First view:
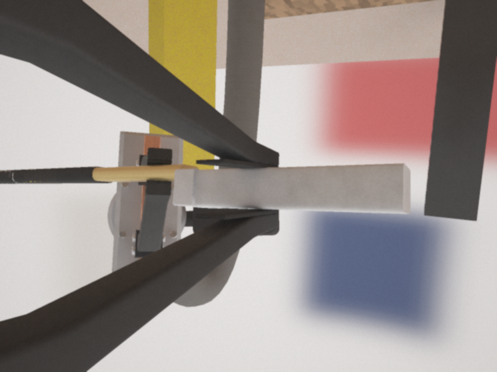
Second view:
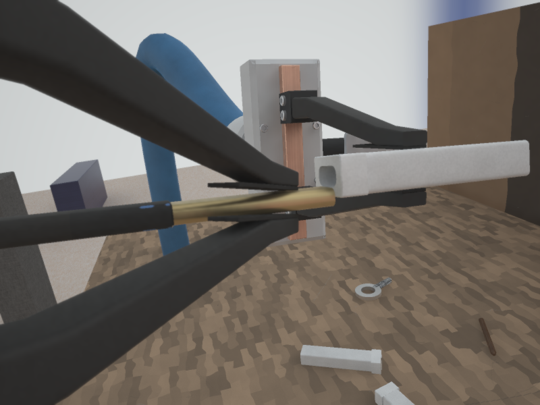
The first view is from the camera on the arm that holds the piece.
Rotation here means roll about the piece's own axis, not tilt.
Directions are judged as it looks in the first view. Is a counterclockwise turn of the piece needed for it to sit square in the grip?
yes

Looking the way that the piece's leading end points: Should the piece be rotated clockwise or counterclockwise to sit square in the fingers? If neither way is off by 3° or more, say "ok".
counterclockwise

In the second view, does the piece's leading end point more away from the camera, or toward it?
toward

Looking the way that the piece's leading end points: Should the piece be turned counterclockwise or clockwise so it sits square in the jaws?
counterclockwise
